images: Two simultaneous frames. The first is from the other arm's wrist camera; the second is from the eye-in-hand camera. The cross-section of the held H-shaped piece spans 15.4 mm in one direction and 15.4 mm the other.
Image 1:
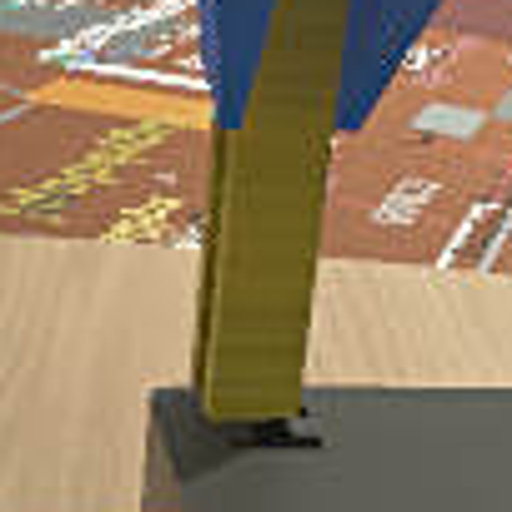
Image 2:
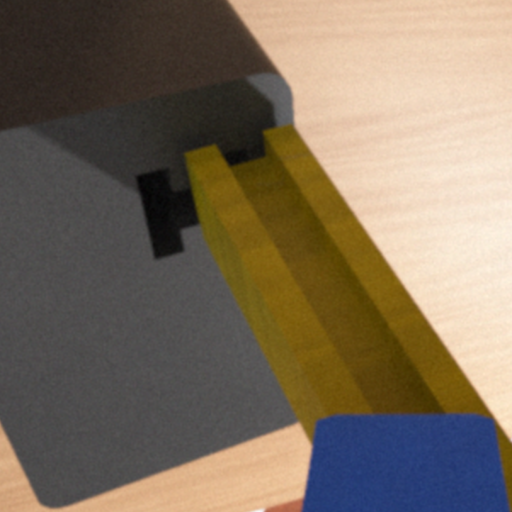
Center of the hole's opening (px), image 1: (269, 426)
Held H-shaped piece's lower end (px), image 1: (242, 398)
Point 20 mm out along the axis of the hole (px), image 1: (282, 318)
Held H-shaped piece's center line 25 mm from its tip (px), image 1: (257, 263)
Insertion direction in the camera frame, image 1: [-0.05, 0.84, 0.54]
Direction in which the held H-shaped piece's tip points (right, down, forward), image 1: [-0.05, 0.84, 0.54]
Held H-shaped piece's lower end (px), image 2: (246, 182)
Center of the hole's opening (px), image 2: (199, 205)
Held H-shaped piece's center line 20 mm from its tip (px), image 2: (299, 271)
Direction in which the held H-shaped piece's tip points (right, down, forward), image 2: [-0.46, -0.68, 0.57]
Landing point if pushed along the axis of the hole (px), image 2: (241, 174)
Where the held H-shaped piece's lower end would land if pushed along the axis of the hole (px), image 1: (241, 408)
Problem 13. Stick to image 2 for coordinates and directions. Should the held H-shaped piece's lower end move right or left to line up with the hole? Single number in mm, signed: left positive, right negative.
7.5
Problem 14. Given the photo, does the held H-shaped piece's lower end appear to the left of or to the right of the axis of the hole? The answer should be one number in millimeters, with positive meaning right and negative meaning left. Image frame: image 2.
7.5
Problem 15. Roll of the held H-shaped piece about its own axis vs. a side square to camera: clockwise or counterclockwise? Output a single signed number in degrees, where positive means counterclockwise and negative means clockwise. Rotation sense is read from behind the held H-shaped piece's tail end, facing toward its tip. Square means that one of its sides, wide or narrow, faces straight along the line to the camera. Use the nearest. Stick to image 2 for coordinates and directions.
-17
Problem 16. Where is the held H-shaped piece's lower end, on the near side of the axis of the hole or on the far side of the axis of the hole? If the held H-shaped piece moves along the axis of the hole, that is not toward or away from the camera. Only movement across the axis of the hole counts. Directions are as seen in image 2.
Near side
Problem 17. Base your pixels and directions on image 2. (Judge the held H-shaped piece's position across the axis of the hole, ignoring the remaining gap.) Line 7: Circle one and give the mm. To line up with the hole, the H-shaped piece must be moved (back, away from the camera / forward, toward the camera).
Back, away from the camera, 1.4 mm
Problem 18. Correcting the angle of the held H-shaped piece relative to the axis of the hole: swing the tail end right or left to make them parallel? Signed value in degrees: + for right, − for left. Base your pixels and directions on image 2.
0
